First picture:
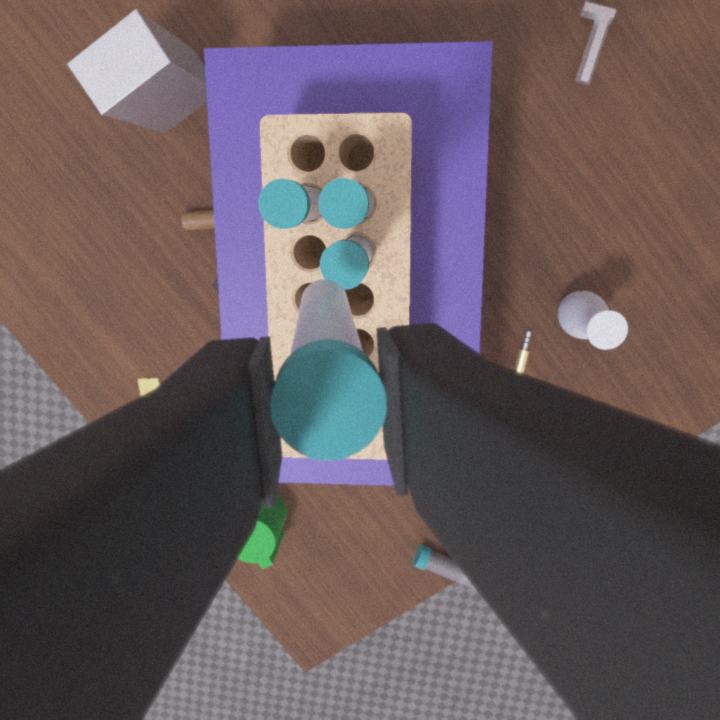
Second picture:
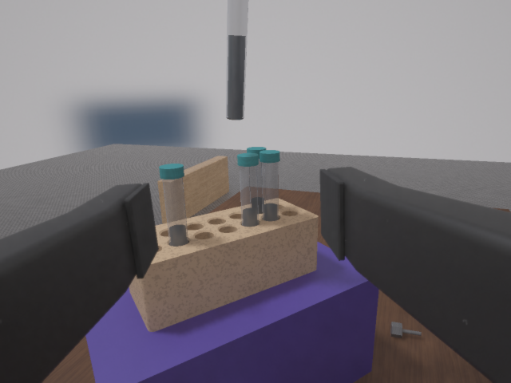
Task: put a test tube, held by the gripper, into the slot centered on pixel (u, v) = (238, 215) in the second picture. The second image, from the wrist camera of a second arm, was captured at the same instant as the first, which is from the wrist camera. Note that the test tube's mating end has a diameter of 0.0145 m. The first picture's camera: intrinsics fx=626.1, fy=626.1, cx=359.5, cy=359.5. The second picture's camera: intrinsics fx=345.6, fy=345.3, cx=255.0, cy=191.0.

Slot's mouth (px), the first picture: [309, 252]
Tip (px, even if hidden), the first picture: [324, 301]
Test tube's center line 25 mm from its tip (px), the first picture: [325, 314]
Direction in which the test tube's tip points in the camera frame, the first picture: [-0.06, -0.24, 0.97]
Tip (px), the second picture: [234, 118]
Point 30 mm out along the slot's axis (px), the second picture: [236, 184]
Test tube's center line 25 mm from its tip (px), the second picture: [235, 85]
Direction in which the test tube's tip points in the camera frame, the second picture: [-0.05, 0.91, 0.40]
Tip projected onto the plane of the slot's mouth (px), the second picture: [239, 223]
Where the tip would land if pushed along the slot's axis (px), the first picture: [349, 271]

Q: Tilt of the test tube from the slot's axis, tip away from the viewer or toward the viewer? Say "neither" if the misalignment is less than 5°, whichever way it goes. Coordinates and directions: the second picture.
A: Away

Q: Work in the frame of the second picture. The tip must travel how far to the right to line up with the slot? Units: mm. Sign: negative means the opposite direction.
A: -0.9

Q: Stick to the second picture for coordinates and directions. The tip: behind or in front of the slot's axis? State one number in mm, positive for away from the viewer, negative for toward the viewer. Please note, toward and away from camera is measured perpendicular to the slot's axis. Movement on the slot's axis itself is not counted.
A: -20.0

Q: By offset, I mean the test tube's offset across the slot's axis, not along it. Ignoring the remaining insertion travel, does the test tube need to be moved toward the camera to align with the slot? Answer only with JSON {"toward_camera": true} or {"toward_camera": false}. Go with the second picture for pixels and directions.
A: {"toward_camera": false}

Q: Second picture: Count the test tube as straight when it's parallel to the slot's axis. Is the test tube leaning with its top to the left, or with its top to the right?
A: Top to the right

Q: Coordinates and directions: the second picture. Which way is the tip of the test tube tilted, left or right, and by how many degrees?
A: Left, 4 degrees

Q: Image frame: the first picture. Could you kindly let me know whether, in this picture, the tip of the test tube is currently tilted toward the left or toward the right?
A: The tip is tilted toward the left.
